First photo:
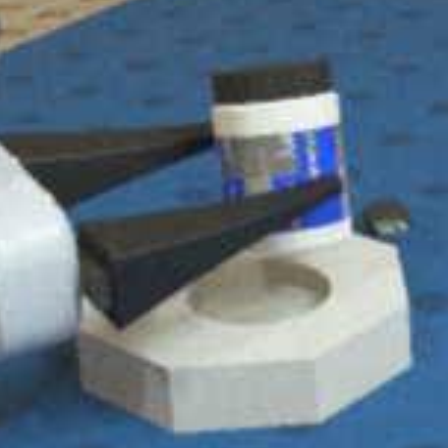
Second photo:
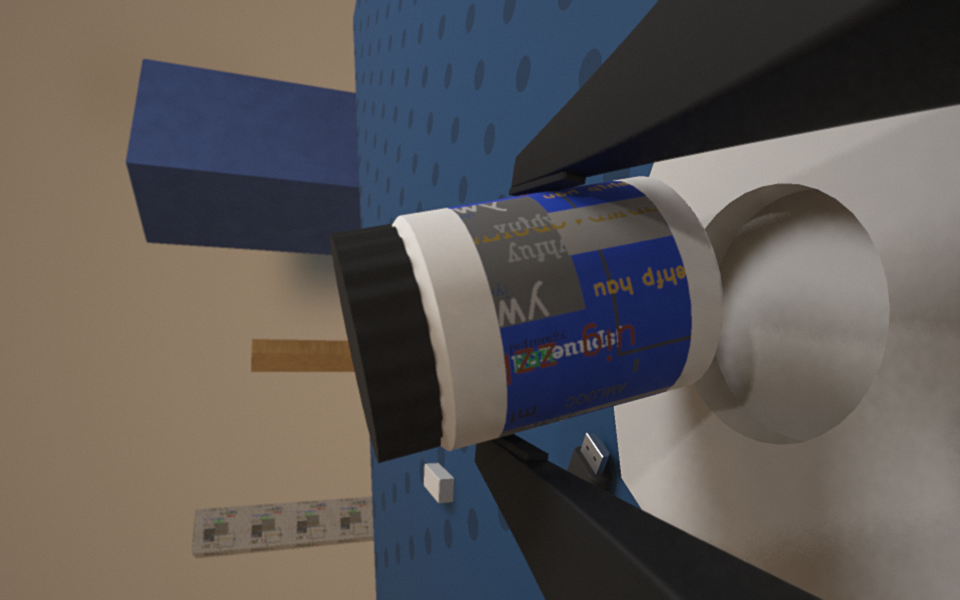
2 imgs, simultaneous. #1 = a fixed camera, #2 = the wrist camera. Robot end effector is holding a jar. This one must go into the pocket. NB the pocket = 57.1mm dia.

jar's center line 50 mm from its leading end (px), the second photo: (449, 327)
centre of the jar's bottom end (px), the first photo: (290, 244)
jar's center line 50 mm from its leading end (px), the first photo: (276, 118)
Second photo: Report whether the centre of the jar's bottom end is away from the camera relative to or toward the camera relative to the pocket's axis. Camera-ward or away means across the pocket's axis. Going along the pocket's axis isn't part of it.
away
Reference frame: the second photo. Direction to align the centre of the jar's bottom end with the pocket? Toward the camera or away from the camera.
toward
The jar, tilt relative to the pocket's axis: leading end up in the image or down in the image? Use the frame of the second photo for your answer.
up
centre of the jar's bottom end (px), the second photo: (658, 281)
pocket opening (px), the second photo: (762, 312)
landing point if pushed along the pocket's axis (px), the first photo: (293, 288)
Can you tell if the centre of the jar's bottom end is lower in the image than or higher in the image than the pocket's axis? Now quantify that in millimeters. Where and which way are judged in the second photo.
higher, 6 mm
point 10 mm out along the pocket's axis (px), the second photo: (727, 311)
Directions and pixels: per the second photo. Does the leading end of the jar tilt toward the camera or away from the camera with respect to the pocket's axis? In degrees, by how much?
toward, 5 deg
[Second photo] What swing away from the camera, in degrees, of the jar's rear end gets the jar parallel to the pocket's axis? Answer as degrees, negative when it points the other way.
-5
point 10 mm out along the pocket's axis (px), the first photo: (257, 268)
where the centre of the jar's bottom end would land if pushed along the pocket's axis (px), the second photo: (723, 285)
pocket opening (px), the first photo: (259, 291)
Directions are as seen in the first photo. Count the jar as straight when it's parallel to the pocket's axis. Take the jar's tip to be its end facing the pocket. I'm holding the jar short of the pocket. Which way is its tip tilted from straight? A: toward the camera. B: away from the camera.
A
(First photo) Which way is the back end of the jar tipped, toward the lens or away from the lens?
Away from the lens
